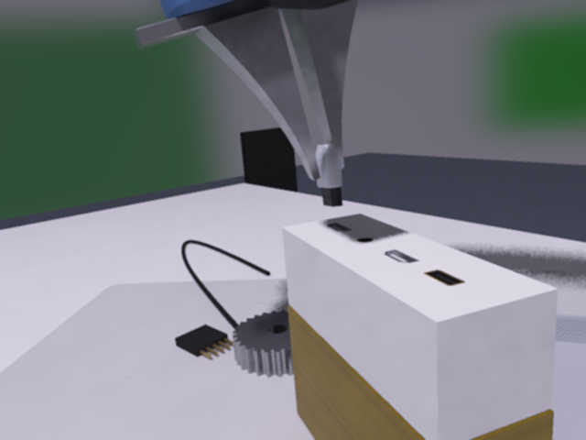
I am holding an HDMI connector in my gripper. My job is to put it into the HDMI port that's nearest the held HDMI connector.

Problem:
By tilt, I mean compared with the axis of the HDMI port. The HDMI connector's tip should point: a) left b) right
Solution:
a
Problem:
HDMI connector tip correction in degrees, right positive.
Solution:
-3
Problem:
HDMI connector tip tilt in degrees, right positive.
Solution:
3
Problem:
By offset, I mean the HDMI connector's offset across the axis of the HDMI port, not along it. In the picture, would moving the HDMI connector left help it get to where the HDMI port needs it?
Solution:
No
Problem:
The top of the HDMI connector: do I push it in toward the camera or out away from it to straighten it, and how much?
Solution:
In toward the camera, 5 degrees
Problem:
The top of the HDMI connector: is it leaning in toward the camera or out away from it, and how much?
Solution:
Out away from the camera, 5 degrees
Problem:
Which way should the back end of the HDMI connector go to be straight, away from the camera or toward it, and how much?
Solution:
Toward the camera, 5 degrees.
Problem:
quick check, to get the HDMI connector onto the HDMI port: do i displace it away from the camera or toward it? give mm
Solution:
toward the camera, 5 mm
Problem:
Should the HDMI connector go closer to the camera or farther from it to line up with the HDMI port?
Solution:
Closer
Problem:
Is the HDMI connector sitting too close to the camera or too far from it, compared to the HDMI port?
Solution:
Too far
